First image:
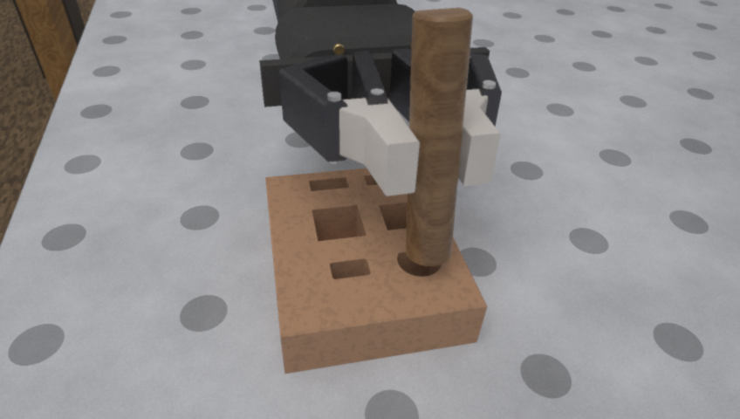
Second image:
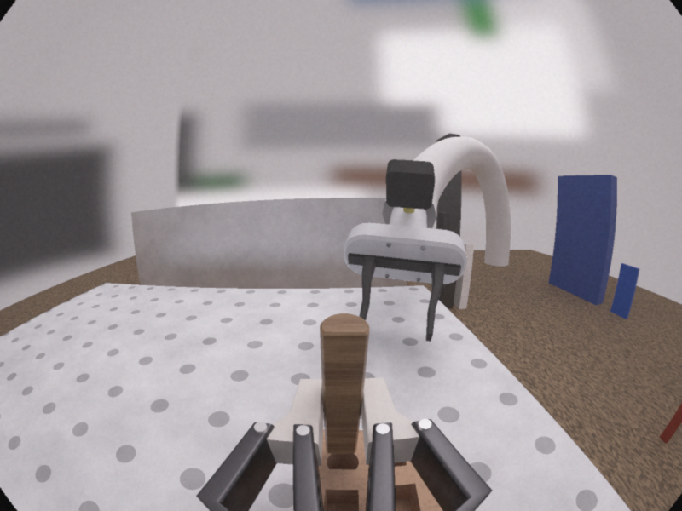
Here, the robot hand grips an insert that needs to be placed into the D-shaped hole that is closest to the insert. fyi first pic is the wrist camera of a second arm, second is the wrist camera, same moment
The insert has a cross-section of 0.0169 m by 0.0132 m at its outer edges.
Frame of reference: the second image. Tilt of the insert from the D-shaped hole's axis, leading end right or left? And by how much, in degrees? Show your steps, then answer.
Leading end at (341, 447)
50 mm back along its center line: (342, 392)
If it were straight, that would be at (339, 382)
The difference has a component of 2.8 px right
At about 2.38 px/mm, that's 2.8 / 2.38 = 1.2 mm
Its top leans asin(1.2 / 50) = 1° that way, so its leading end points left
Final answer: Left, 1 deg
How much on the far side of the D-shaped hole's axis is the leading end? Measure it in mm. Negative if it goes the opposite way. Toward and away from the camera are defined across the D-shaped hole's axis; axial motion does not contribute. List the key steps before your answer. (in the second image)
The second image: leading end at (341, 447), D-shaped hole at (342, 462)
The first image: leading end at (428, 253), D-shaped hole at (419, 259)
Let g be the gap along the axis, d the offset away from the second image's camera, and s the offset to the right in the second image
s ≈ -0.8 mm
In the second image it looks 8.9 mm out along the axis: 0.53 g + 0.85 d = 8.9
In the first image it looks 2.8 mm out along the axis: 0.71 g - 0.64 d - 0.3 s = 2.8
Solving: g = 8.4 mm, d = 5.3 mm
Final answer: 5.3
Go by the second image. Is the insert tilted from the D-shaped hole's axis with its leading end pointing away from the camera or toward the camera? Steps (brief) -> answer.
If it were straight, the insert would be seen about 35° from end-on
It's seen about 28° from end-on
Its top leans 35 - 28 = 7° toward the camera, so its leading end points away from the camera
Final answer: Away
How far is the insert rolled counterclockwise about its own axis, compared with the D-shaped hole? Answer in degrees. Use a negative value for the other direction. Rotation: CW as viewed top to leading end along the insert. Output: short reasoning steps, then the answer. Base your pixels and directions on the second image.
Across its leading end, its midline runs from (327, 447) to (354, 447)
Matched to the D-shaped hole, that would run from (327, 446) to (354, 447)
So it's rolled about 2° counterclockwise
Final answer: 2
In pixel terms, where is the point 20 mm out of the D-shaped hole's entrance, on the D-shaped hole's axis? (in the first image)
(425, 221)
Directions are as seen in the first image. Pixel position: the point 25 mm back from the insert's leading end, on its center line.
(431, 195)
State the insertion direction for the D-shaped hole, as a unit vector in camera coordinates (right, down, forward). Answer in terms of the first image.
[-0.04, 0.77, 0.64]
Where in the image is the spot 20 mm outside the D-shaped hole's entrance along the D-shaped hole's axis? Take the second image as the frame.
(342, 442)
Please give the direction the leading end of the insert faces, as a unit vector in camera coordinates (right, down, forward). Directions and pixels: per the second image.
[-0.02, 0.94, 0.33]
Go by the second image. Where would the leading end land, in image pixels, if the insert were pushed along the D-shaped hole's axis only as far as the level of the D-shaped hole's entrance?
(341, 455)
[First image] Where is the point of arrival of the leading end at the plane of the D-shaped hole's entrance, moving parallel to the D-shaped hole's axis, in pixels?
(425, 269)
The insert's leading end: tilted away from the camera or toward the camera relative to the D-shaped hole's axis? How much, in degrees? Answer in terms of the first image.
Toward, 6 deg
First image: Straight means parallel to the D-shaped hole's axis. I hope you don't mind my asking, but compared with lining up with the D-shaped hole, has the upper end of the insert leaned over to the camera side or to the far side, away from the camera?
Far side
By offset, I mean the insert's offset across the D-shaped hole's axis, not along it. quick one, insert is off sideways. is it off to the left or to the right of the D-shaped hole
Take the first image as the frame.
to the right
